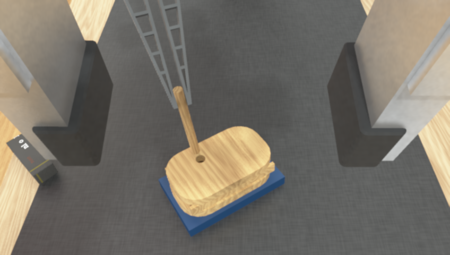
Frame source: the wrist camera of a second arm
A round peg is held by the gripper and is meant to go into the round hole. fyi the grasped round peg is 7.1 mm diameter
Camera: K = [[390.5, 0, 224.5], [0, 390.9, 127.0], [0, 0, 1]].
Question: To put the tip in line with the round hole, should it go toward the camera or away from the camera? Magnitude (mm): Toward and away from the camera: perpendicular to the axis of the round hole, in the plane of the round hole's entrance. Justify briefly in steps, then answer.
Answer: Tip at (195, 151), round hole at (200, 158)
Gap along the axis ≈ 2.6 mm
Pushed straight in, it lands at (196, 153)
Its miss has a component of 6.5 px away from the camera
Scale that way ≈ 0.91 px/mm
Offset = 6.5 / 0.91 = 7.1 mm
So: toward, 7.1 mm

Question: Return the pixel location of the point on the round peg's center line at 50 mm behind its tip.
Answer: (183, 109)

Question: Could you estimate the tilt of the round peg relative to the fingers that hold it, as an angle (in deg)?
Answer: 36°

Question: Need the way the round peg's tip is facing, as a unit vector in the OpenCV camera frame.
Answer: [0.13, 0.66, 0.74]

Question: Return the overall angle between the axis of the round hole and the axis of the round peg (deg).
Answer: 3°
